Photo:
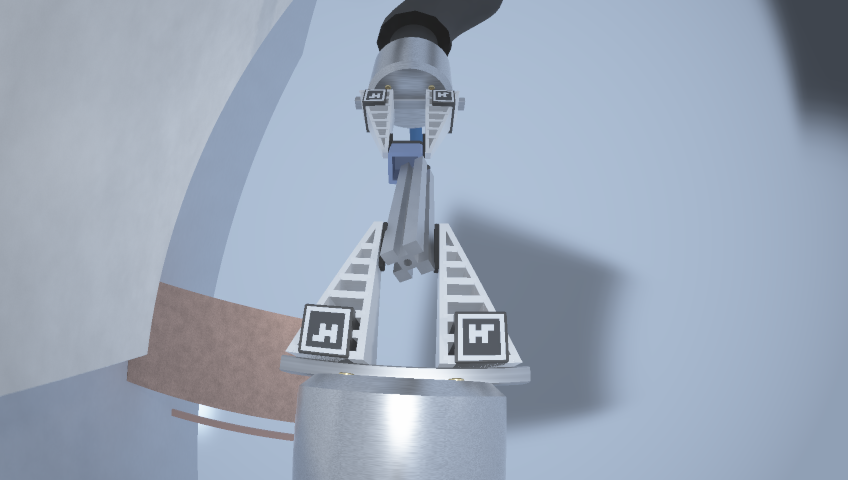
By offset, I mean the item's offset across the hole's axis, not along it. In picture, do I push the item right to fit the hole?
No

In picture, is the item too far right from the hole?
Yes

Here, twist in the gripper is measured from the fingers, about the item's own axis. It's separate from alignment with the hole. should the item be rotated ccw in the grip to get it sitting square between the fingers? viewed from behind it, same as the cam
no

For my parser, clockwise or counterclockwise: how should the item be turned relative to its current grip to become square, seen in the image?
clockwise

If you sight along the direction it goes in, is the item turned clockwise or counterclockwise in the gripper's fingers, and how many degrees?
Counterclockwise, 27.9 degrees

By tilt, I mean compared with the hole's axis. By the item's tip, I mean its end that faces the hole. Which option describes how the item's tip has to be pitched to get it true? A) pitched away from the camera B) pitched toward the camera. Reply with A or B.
A

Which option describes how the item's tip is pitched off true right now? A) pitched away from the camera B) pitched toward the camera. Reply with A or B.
B

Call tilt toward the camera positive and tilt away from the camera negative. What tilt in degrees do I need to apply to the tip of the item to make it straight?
-2.2°

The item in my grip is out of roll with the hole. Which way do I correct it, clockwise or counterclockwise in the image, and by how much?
Clockwise, by 27.9°.

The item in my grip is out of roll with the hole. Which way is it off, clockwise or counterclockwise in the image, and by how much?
Counterclockwise, by 27.9°.
